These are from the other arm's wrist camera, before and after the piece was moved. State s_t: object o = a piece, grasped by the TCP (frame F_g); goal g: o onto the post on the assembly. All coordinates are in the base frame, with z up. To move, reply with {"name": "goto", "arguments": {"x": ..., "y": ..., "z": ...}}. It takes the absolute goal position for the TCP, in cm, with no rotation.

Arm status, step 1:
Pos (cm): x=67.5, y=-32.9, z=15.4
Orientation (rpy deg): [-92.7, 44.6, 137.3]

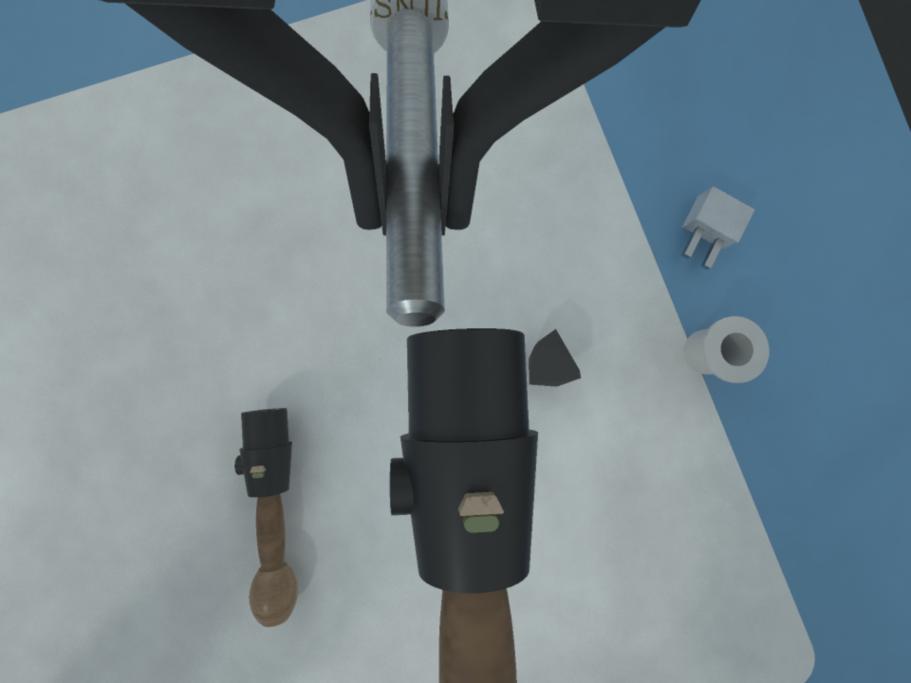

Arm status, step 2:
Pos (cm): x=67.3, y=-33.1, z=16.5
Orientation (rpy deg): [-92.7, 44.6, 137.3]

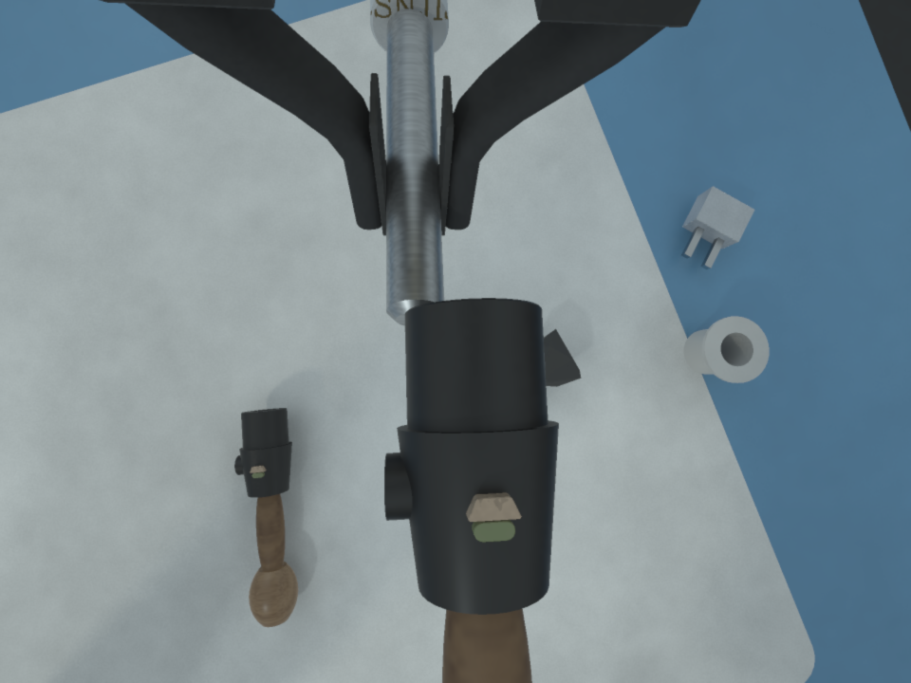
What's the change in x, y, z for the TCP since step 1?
x=-0.2, y=-0.2, z=1.1

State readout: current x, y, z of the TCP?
x=67.3, y=-33.1, z=16.5

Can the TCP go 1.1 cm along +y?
{"name": "goto", "arguments": {"x": 67.3, "y": -32.0, "z": 16.5}}
